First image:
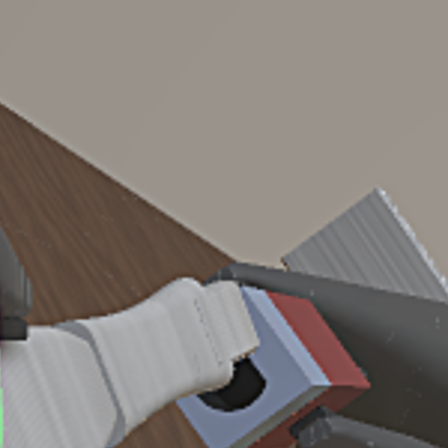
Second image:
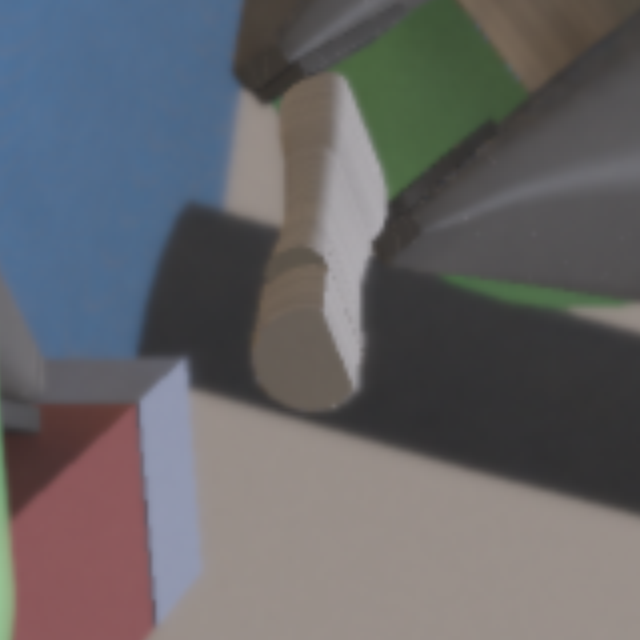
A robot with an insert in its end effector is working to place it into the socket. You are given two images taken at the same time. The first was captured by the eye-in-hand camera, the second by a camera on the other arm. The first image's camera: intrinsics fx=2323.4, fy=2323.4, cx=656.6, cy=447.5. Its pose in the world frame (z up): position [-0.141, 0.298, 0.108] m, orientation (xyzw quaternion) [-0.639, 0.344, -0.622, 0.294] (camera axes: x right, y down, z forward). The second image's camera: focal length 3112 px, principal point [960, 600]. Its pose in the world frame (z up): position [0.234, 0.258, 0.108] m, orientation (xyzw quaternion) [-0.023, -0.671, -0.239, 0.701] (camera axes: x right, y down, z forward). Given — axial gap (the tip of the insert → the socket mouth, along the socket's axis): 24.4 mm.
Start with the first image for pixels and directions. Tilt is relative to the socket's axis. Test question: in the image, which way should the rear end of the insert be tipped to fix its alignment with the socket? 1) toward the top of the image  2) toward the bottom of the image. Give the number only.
1

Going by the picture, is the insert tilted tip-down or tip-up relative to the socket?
tip-up

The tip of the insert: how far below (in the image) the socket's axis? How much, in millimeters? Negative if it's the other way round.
-4

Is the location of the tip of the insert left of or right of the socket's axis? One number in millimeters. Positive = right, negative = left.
6

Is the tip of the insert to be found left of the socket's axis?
No

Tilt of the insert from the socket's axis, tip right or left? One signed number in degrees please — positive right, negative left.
4

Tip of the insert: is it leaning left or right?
Right.

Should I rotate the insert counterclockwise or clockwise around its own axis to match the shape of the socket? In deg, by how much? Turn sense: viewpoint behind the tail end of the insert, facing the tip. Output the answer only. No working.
Counterclockwise, 17°

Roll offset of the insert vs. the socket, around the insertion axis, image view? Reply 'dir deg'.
cw 17
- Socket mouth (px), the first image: [228, 371]
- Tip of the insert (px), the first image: [228, 320]
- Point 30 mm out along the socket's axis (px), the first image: [144, 367]
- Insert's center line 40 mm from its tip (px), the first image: [54, 399]
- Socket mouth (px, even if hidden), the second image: [83, 465]
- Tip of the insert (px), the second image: [309, 360]
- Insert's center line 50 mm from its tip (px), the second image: [333, 152]
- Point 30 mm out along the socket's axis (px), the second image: [214, 341]
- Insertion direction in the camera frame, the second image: [0.00, 0.30, -0.96]
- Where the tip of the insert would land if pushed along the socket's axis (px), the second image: [216, 464]
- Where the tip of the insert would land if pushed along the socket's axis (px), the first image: [288, 328]
